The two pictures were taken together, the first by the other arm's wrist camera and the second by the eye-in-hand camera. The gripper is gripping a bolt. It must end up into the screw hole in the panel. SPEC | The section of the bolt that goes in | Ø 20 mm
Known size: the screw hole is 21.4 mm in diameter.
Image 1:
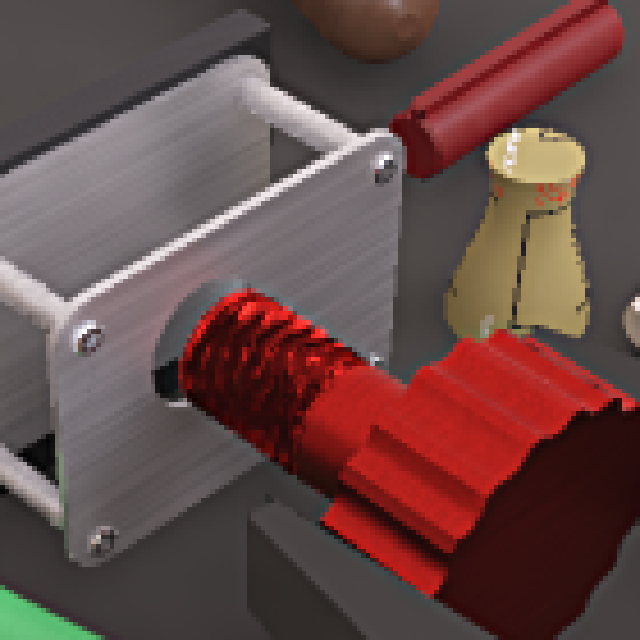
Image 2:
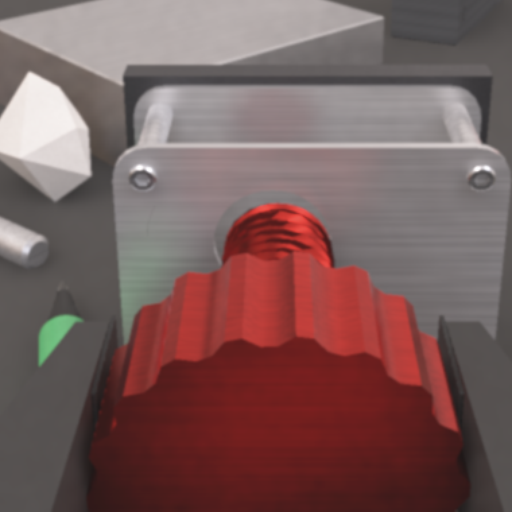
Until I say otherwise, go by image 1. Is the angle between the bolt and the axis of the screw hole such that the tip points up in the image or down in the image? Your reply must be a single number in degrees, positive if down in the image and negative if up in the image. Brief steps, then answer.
Tip at [224, 346]
50 mm back along its center line: [474, 514]
If it were straight, that would be at [474, 512]
The difference has a component of 2.2 px down in the image
At about 7.4 px/mm, that's 2.2 / 7.4 = 0.3 mm
Its tail end leans asin(0.3 / 50) = 0° that way
Answer: 0
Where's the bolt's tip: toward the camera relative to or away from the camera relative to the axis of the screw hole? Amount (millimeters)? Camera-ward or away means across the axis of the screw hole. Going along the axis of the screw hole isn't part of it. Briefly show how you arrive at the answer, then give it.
Image 1: tip at [224, 346], screw hole at [204, 342]
Image 2: tip at [277, 249], screw hole at [272, 242]
Let g be the gap along the axis, d the offset away from image 1's camera, and s the offset downward in image 1
s ≈ -1.1 mm
In image 1 it looks 2.8 mm out along the axis: 0.81 g + 0.58 d = 2.8
In image 2 it looks 1.0 mm across the axis (right is positive): 0.67 d - 0.75 s = 1.0
Solving: g = 3.3 mm, d = 0.3 mm
Answer: away, 0.3 mm
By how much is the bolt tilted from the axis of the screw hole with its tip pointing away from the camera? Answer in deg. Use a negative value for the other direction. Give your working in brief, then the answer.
If it were straight, the bolt would be seen about 55° from end-on
It's seen about 55° from end-on
Its tail end leans 55 - 55 = 0°
Answer: 0
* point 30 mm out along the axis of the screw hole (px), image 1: [348, 437]
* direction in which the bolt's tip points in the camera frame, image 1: [-0.69, -0.56, 0.46]
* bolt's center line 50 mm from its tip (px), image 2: [278, 433]
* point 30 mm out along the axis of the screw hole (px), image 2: [271, 336]
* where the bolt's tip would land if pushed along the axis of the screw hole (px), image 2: [277, 240]
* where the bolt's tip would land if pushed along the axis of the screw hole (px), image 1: [209, 337]
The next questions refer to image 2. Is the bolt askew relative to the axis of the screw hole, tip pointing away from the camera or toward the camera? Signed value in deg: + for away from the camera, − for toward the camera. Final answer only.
-1
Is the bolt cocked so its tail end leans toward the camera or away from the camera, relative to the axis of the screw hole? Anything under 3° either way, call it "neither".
neither
